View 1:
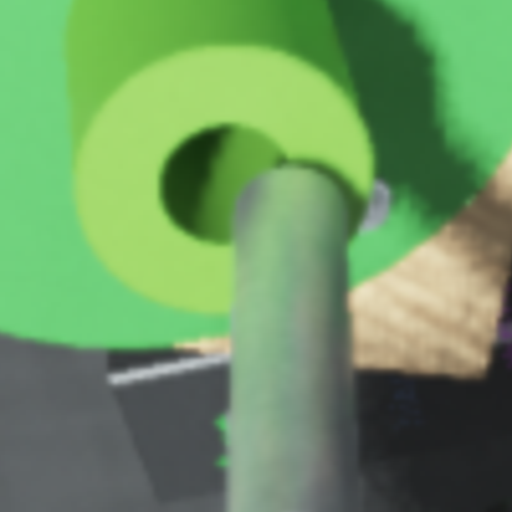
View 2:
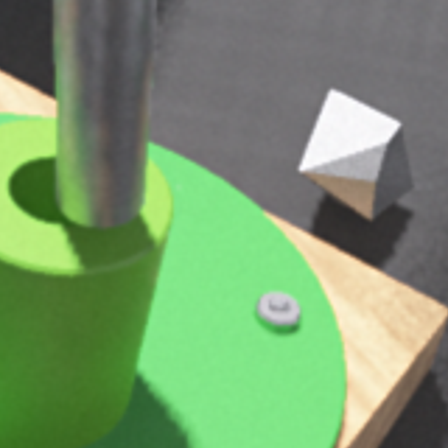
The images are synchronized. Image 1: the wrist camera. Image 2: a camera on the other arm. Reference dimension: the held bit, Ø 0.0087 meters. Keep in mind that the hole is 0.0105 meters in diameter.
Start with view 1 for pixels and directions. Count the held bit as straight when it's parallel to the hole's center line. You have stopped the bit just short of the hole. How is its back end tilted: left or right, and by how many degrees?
Left, 7°
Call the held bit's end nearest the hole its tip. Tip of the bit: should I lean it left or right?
Left.
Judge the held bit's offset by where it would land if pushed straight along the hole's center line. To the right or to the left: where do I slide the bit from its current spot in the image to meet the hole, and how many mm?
To the left, 4.5 mm
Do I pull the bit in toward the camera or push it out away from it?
Pull it in toward the camera, 2.3 mm.
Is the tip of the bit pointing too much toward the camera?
Yes
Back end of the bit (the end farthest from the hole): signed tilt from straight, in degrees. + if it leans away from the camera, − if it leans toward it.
4°
